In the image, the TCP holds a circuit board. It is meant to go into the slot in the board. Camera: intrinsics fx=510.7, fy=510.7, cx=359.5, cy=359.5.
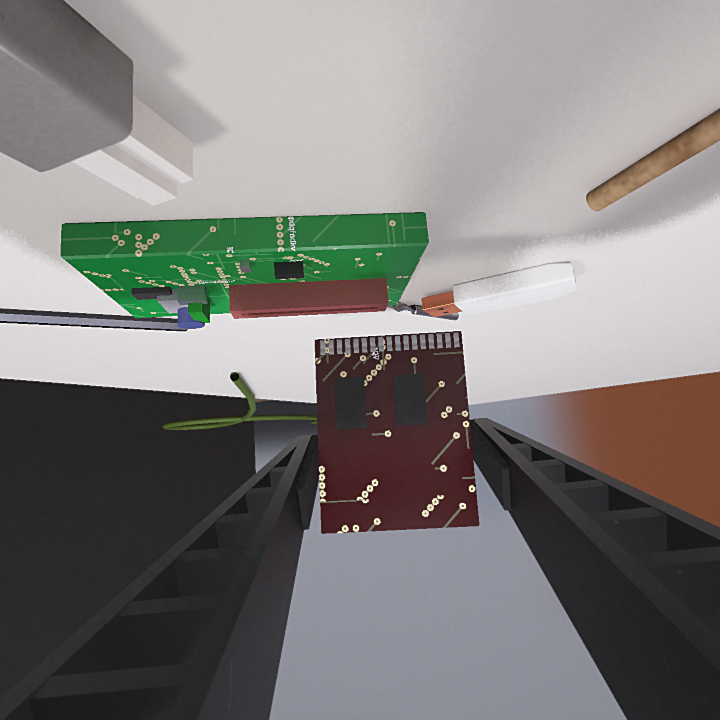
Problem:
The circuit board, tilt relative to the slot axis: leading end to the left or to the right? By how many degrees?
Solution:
2° right

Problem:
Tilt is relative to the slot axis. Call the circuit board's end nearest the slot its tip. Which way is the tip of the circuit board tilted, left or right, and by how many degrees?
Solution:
Right, 2 degrees

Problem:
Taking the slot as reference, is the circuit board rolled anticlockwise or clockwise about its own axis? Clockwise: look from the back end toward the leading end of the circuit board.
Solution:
anticlockwise

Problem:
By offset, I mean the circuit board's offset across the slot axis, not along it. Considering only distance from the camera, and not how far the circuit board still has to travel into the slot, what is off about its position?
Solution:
It is too close to the camera

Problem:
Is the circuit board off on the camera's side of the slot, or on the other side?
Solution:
the camera's side
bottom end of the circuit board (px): [387, 335]
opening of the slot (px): [310, 311]
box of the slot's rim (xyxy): [241, 306, 377, 315]
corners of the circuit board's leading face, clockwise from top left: [314, 339], [461, 330], [460, 332], [315, 340]
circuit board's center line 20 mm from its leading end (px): [392, 418]
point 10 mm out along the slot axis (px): [312, 348]
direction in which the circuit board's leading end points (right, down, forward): [-0.05, -0.98, 0.19]
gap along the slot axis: 10.6 mm
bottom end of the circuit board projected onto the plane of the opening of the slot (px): [383, 293]
